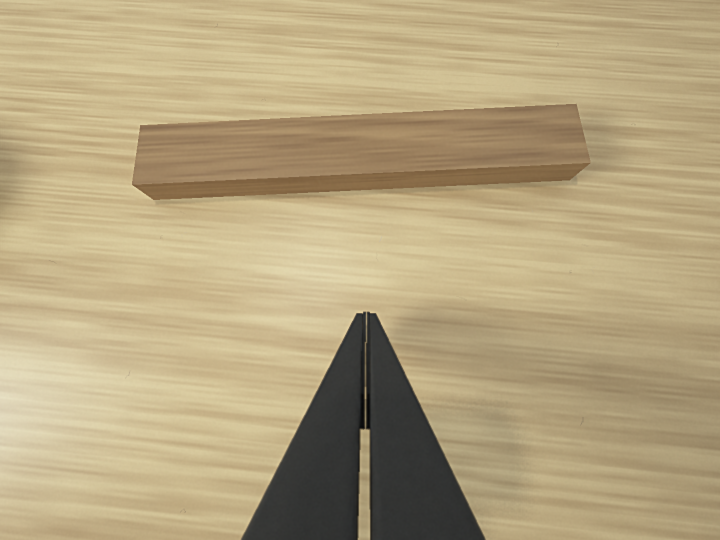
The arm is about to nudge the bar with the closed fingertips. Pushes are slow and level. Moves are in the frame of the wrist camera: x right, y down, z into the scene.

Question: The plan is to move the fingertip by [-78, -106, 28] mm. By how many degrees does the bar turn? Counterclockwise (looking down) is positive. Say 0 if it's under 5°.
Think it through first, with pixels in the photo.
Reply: The push goes from [366, 326] to [200, 91].
In the photo, it goes mostly up.
The center of mass is at [359, 153]. Projected to the push's height, it's at [358, 149].
The push's line passes left of the center of mass.
Pushing up, left of the center of mass, turns it clockwise.
Answer: -24
